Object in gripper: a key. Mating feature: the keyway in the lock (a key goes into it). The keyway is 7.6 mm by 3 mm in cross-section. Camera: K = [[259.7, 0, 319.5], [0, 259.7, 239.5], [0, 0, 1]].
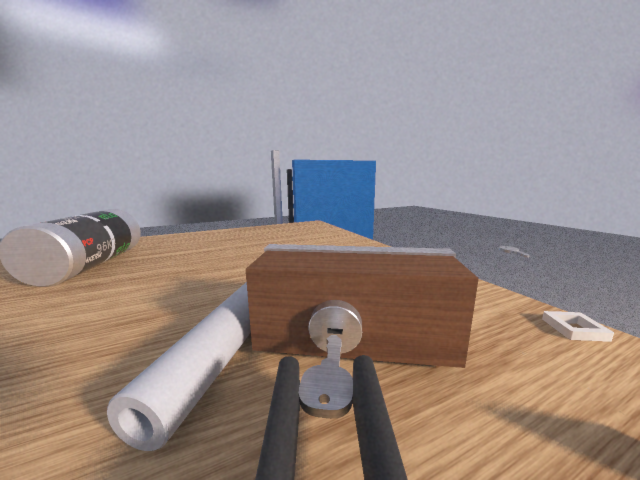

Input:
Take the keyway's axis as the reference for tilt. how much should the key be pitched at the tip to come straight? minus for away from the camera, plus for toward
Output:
-3°

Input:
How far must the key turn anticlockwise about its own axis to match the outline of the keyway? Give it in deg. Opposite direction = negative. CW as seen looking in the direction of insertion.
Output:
0

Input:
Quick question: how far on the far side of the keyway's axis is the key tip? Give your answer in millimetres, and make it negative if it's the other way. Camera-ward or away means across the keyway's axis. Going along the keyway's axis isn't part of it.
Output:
1
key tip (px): (334, 337)
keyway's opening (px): (334, 331)
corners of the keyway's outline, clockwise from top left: (327, 327), (342, 328), (342, 334), (327, 333)
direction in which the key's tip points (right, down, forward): [0.15, -0.29, 0.95]
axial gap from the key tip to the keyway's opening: 4 mm
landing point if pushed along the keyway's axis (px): (334, 332)
